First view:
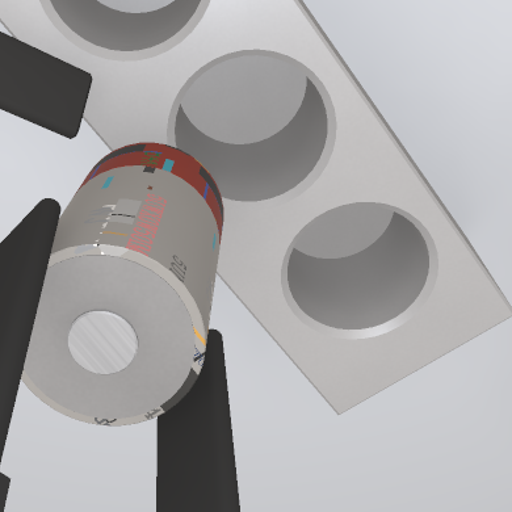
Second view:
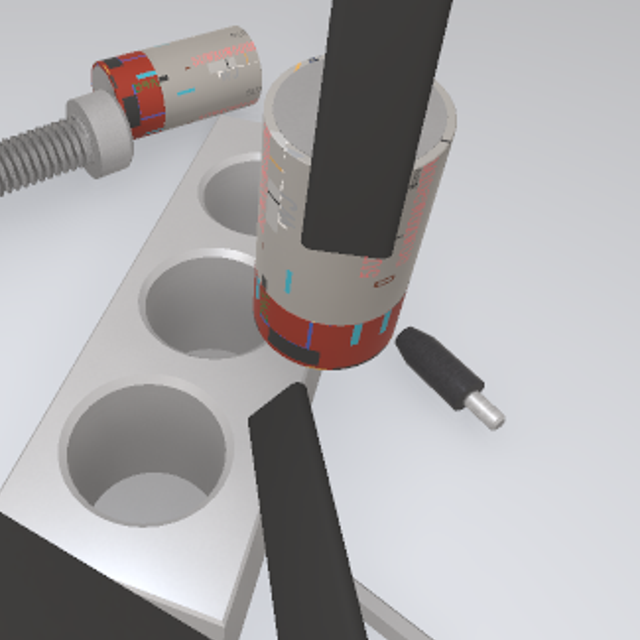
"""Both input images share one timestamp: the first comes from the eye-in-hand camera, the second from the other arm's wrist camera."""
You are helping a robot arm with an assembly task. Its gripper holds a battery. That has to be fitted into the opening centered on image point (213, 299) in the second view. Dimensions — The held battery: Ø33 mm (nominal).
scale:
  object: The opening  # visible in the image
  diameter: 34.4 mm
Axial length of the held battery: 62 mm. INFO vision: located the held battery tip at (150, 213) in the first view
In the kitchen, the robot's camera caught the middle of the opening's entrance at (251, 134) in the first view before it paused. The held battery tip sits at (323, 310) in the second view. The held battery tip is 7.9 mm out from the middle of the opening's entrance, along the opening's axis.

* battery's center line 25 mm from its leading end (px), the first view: (134, 255)
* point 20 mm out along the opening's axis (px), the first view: (257, 167)
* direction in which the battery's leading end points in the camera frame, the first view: [0.11, -0.40, 0.91]
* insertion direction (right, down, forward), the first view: [0.03, -0.48, 0.88]
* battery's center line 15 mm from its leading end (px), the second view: (330, 270)
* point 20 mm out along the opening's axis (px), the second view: (214, 241)
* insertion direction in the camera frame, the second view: [0.03, 0.71, 0.70]
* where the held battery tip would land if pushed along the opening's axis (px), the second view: (319, 332)
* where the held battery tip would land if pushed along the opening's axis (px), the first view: (151, 199)

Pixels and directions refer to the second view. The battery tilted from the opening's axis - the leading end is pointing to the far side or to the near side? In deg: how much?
7° to the far side

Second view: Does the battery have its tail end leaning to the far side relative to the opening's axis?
no

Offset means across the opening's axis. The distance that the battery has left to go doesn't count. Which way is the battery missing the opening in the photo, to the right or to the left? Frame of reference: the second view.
It's missing it to the right.

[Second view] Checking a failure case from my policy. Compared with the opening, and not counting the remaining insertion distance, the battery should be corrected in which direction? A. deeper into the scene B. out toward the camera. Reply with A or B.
A

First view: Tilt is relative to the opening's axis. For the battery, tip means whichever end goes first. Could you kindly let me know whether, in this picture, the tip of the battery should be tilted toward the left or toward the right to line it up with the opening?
The tip should be tilted toward the left.

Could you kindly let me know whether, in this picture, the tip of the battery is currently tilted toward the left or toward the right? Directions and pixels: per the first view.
The tip is tilted toward the right.

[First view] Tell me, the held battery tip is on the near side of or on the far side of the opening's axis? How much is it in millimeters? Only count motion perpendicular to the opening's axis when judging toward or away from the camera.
14.9 mm to the far side

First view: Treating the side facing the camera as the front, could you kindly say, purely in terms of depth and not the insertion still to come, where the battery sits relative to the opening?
Behind it

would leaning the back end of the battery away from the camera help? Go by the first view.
yes

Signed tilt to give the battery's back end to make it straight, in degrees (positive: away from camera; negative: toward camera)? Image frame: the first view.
+5°
